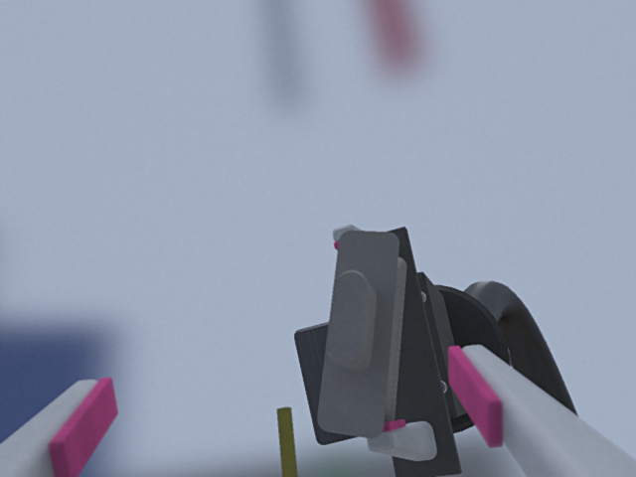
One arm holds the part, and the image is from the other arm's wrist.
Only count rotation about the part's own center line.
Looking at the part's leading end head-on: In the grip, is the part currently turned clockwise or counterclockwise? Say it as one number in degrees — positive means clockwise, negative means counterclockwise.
16

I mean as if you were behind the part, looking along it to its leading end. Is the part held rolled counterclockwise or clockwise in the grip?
Counterclockwise
